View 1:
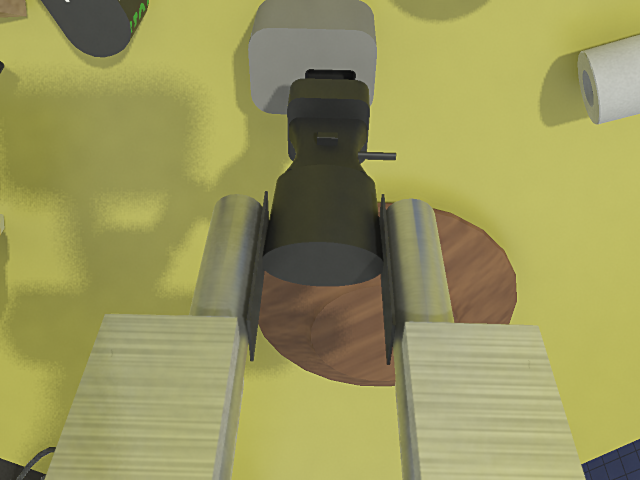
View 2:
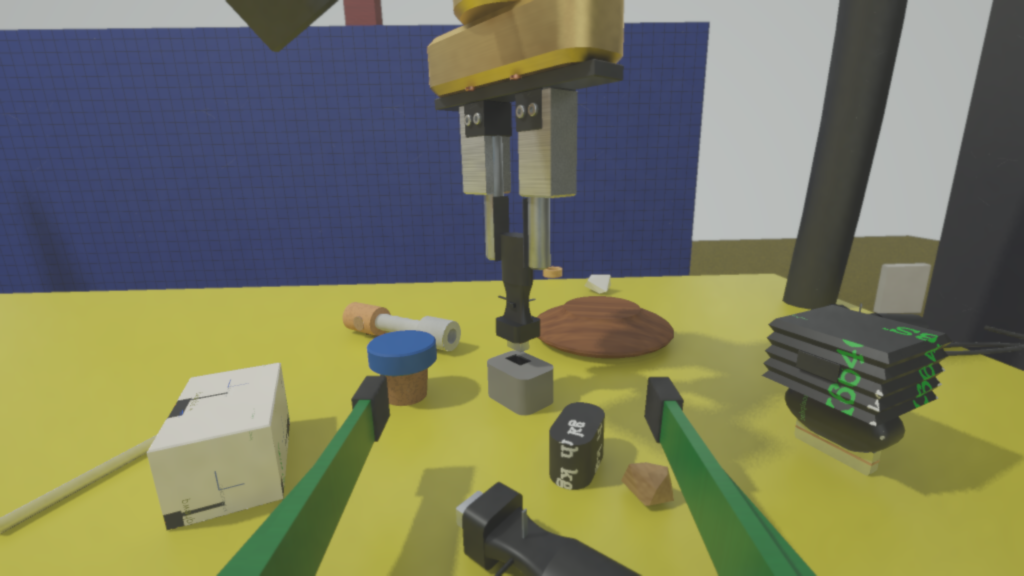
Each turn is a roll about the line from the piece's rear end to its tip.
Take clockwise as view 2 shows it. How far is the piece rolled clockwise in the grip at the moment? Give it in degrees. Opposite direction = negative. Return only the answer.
0.0

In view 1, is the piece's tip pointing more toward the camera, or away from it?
Away

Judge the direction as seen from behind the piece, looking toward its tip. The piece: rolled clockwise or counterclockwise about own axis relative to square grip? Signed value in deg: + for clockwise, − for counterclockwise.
0.0

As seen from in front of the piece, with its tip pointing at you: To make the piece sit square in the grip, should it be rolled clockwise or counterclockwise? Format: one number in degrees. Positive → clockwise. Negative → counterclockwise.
0.0

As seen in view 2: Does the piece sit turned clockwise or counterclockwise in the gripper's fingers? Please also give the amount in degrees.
0.0°
